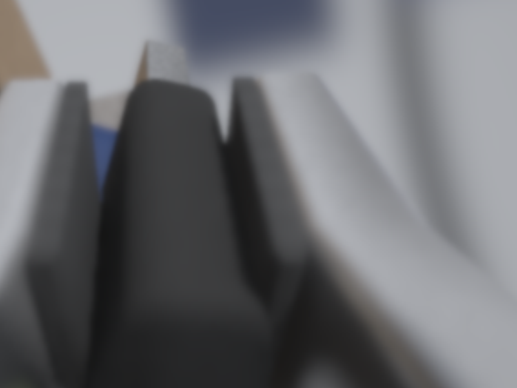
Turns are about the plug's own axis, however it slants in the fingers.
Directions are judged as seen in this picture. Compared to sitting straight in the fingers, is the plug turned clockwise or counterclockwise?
clockwise

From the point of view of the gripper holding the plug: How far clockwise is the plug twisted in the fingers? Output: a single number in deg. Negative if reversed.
16

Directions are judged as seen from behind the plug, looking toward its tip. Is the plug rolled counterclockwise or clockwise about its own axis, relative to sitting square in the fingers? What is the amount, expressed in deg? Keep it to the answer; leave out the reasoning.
clockwise, 16°
